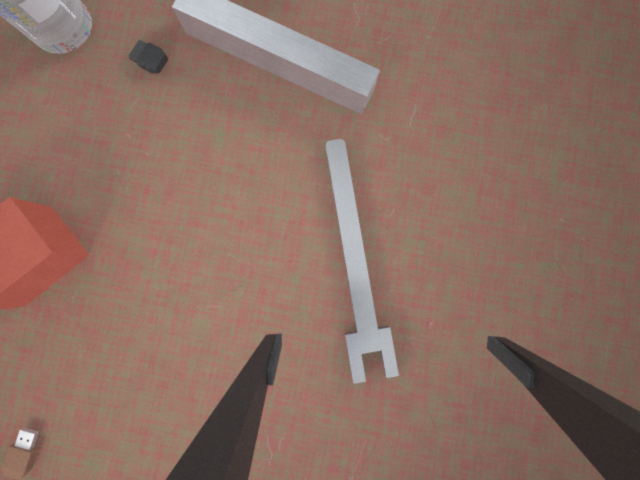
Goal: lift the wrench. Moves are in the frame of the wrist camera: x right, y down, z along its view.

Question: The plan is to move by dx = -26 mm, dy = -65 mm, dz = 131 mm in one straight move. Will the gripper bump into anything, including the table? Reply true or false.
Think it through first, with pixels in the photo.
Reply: Path of the gripper's tip: (384, 340) to (318, 207)
Height above the table: 144 mm to 19 mm
Nothing is in the way.
Answer: false

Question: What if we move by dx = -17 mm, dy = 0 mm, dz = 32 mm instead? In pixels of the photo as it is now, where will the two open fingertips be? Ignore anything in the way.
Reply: (254, 320) and (419, 321)

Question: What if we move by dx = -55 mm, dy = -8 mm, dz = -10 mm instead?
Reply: (128, 326) and (350, 329)

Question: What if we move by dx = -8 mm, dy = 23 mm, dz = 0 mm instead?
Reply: (261, 397) and (466, 399)
